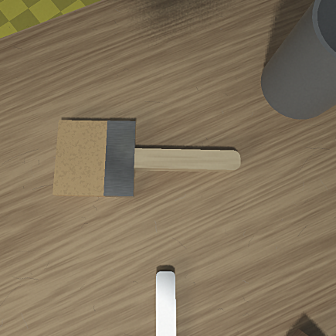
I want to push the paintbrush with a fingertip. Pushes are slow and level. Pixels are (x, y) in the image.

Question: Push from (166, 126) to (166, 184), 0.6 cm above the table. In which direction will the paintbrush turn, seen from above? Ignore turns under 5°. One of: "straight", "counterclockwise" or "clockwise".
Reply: clockwise
